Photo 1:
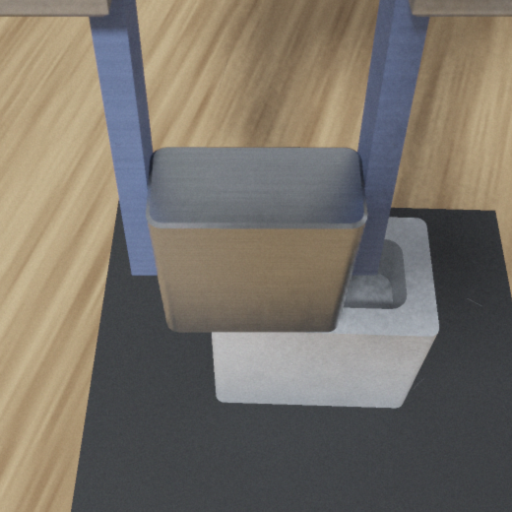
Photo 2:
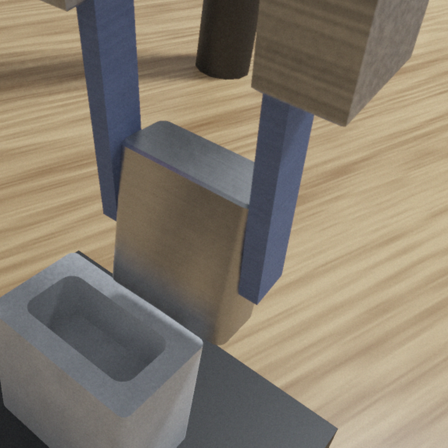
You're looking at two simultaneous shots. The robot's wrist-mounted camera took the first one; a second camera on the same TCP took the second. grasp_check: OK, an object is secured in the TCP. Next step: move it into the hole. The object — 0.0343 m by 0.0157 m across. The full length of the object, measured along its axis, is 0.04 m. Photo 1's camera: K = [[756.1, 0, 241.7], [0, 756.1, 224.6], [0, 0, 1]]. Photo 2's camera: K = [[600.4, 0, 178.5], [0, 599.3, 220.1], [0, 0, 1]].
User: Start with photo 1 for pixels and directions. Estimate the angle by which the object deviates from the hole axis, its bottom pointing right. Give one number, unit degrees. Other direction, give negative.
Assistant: 0

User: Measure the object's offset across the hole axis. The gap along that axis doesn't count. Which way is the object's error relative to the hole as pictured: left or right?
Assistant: Left

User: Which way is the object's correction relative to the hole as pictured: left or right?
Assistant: Right

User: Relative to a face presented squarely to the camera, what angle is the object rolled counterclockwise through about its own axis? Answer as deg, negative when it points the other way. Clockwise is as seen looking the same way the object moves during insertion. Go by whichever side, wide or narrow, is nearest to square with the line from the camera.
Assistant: 2

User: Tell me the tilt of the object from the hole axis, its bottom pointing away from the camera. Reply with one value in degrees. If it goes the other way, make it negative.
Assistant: 2

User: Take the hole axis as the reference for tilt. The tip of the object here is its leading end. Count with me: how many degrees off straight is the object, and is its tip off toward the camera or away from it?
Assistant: 2 degrees, away from the camera.

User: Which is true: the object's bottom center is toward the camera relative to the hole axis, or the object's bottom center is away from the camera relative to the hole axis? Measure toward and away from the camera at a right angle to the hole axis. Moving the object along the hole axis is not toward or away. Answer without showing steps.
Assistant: toward

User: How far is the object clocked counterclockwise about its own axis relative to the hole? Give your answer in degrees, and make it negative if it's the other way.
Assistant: 2

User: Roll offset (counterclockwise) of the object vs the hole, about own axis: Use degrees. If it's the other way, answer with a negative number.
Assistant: 2

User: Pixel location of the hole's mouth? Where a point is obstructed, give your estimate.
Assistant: (323, 271)

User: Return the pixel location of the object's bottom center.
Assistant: (252, 297)

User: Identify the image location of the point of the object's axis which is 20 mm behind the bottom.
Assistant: (254, 248)

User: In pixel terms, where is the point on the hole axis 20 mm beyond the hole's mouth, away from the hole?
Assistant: (332, 221)

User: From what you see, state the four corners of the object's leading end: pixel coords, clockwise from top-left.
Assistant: (172, 266), (331, 266), (336, 330), (169, 330)

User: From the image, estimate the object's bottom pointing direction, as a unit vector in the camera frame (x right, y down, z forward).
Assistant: [0.00, 0.53, 0.85]

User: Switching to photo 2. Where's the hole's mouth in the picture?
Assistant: (95, 324)

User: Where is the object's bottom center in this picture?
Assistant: (180, 296)

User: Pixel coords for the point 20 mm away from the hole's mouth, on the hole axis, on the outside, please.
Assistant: (96, 268)

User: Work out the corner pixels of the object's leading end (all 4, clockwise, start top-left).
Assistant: (111, 278), (147, 251), (251, 314), (218, 348)

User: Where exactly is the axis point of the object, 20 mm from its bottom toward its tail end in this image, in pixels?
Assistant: (191, 234)

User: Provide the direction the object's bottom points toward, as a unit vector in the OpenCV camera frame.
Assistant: [-0.12, 0.79, 0.61]

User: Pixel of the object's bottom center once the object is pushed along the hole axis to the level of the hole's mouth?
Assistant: (175, 327)

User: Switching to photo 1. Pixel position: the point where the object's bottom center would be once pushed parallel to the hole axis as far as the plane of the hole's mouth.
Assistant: (251, 324)

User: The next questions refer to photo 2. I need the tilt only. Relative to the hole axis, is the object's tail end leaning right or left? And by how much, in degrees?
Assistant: 1° right
